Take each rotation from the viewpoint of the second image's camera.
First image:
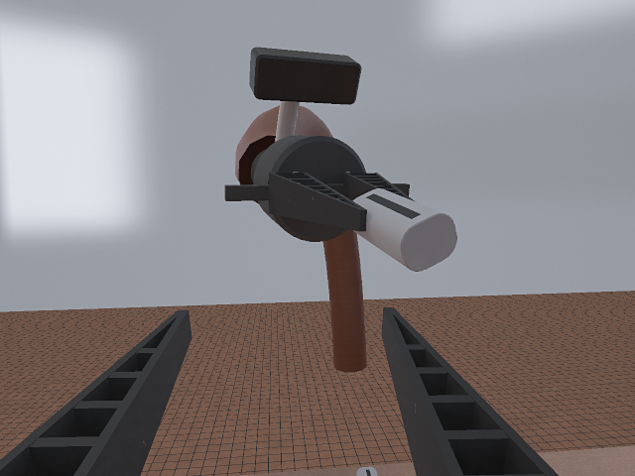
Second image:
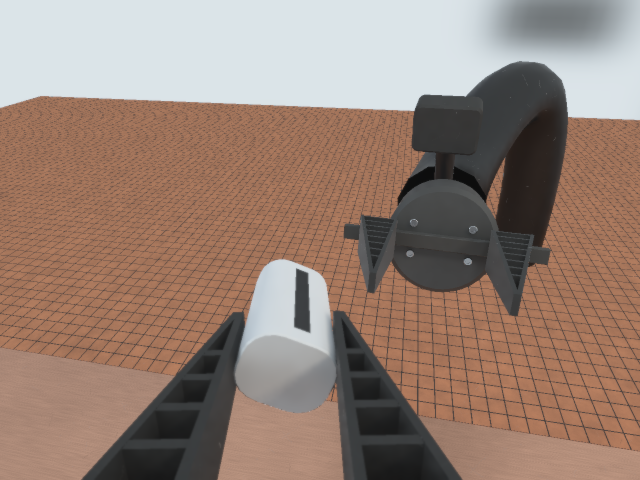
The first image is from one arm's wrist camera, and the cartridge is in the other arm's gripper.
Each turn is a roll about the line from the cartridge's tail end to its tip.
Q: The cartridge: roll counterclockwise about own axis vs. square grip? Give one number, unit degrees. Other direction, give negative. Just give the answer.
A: -24
